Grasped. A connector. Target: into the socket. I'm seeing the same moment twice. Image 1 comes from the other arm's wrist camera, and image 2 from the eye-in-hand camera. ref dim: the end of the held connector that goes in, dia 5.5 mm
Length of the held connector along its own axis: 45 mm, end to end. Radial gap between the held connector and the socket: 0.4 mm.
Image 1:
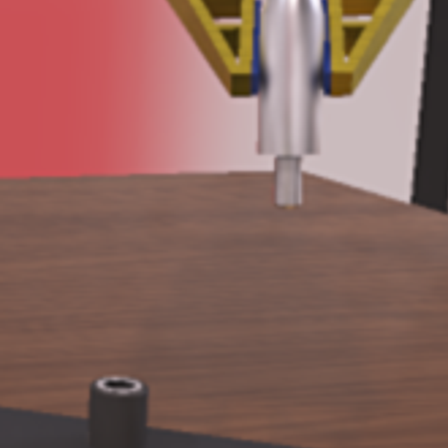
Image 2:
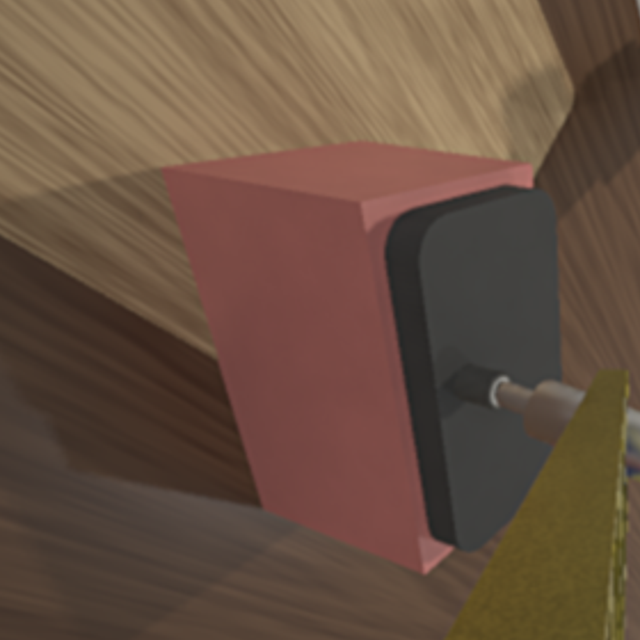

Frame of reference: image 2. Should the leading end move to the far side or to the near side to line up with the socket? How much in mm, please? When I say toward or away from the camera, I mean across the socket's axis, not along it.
Far side, 45 mm
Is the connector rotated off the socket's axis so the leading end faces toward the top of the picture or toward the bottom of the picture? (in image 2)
Up
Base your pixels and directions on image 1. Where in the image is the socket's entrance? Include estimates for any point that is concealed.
(119, 385)
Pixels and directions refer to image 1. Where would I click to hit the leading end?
(286, 207)
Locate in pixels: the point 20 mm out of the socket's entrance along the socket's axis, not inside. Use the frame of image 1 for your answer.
(124, 283)
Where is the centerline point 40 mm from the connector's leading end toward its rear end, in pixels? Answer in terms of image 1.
(292, 9)
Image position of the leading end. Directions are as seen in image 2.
(501, 392)
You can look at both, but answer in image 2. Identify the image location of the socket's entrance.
(500, 391)
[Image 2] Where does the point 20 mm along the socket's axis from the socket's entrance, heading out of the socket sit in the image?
(560, 407)
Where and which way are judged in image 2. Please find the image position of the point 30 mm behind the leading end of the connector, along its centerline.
(622, 439)
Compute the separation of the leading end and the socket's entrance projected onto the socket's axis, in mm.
30 mm
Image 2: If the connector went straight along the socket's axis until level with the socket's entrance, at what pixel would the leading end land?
(390, 362)
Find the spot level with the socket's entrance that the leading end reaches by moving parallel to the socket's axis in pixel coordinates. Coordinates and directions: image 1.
(276, 348)
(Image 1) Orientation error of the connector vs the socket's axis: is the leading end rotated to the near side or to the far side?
Near side
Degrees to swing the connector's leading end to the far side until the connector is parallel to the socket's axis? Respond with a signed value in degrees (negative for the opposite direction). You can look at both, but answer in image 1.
5
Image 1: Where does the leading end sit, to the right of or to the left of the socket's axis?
Right
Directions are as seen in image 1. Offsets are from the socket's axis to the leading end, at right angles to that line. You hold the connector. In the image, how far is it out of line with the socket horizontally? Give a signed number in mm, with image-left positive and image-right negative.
-30 mm
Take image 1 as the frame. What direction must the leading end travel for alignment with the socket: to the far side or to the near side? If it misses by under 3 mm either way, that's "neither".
Near side
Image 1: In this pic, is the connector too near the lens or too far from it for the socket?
Too far
